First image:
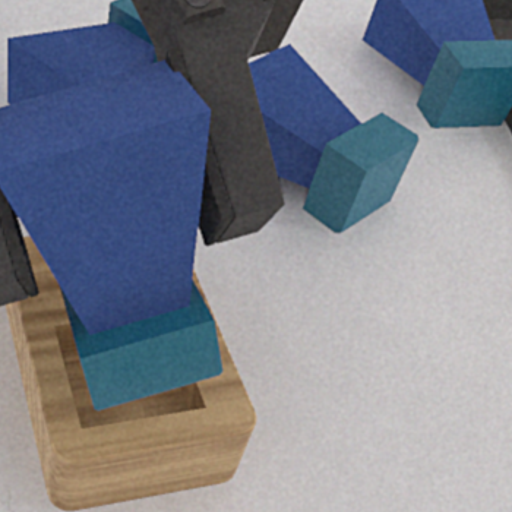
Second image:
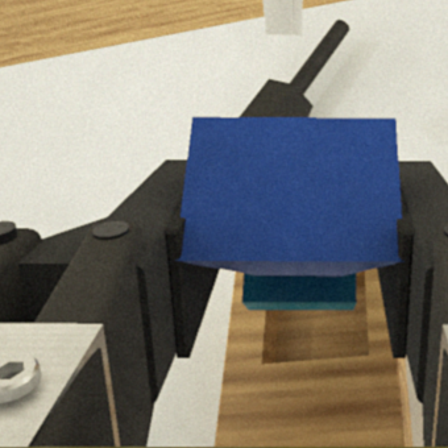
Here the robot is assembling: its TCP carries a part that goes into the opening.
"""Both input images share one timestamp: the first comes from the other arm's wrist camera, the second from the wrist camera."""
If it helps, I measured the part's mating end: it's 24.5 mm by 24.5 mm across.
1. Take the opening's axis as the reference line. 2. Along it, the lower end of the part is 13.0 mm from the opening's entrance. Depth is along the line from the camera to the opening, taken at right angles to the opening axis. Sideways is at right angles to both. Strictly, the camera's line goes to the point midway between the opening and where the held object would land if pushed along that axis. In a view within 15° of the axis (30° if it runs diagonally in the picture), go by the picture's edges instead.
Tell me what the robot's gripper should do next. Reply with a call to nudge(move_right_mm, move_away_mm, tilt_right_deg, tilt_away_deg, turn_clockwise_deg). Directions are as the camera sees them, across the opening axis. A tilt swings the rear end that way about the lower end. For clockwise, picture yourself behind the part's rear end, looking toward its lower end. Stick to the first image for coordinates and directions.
nudge(-2.9, 6.0, 19, -10, -2)
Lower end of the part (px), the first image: (144, 354)
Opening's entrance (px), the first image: (127, 365)
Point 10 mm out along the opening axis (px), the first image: (132, 336)
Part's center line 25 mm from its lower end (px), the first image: (119, 249)
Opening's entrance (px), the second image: (315, 307)
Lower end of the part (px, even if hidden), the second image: (302, 259)
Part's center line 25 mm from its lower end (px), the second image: (298, 231)
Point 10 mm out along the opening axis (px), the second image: (305, 290)
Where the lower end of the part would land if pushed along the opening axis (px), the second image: (314, 283)
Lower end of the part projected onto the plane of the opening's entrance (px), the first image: (136, 391)
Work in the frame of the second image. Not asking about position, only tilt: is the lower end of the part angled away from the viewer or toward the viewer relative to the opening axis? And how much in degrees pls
Away, 21°
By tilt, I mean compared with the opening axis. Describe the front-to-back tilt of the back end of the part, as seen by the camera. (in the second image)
Leaning toward the camera
